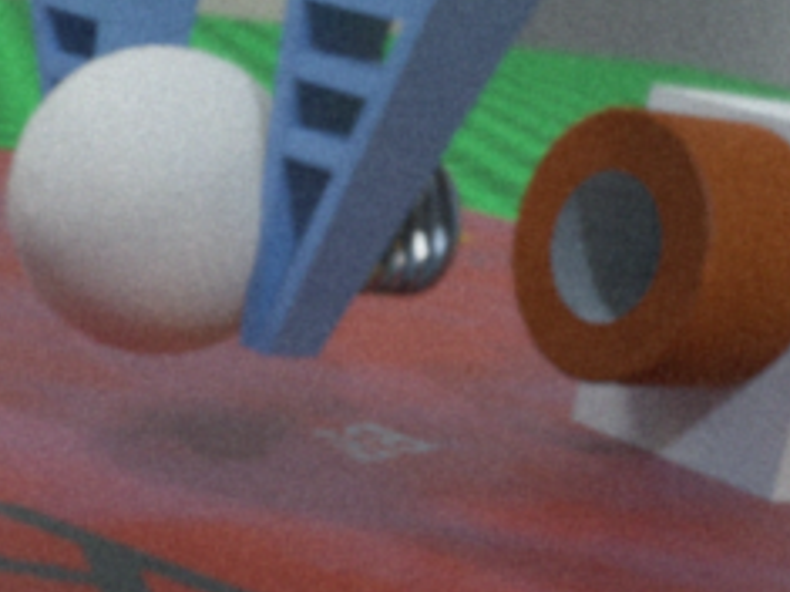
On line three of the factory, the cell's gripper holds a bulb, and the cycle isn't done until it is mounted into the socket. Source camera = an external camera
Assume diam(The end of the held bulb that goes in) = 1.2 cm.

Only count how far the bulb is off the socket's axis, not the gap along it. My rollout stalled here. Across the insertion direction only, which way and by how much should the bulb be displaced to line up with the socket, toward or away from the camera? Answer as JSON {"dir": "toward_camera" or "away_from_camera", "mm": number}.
{"dir": "toward_camera", "mm": 1.5}

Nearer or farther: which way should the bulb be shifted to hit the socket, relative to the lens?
Nearer
